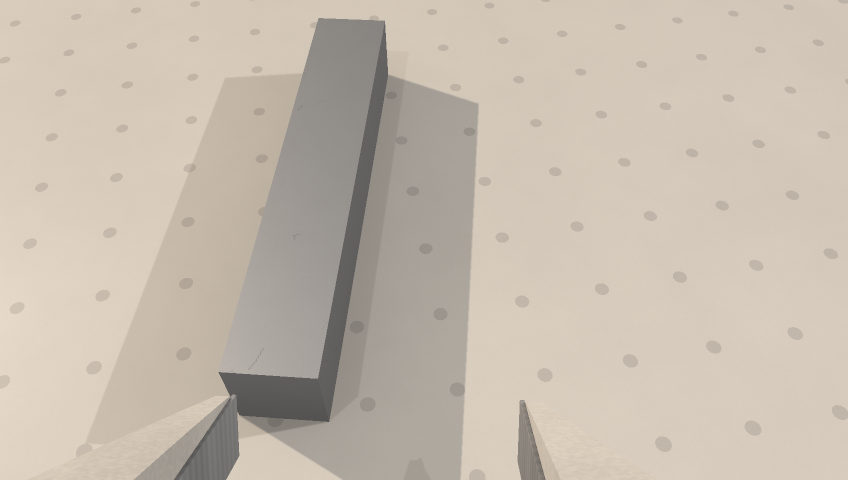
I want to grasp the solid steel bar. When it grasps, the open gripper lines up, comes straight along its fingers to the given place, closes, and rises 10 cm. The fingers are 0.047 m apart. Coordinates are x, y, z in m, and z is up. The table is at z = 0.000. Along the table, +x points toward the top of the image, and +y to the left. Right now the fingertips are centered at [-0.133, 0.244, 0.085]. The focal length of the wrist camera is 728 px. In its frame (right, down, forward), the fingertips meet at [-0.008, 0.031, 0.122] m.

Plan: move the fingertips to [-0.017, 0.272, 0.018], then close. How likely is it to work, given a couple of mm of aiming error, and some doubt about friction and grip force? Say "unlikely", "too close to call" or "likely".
likely

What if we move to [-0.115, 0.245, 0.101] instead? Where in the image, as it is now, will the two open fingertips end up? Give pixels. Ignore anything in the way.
[230, 283] and [511, 287]

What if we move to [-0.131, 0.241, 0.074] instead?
[270, 442] and [529, 447]

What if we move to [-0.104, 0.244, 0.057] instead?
[285, 358] and [496, 362]

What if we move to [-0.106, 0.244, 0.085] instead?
[260, 294] and [507, 298]

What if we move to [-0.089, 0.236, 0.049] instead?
[329, 318] and [522, 321]

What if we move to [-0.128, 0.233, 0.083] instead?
[309, 406] and [580, 411]

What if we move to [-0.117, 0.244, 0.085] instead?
[252, 343] and [511, 347]

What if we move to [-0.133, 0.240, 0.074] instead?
[272, 452] and [534, 457]
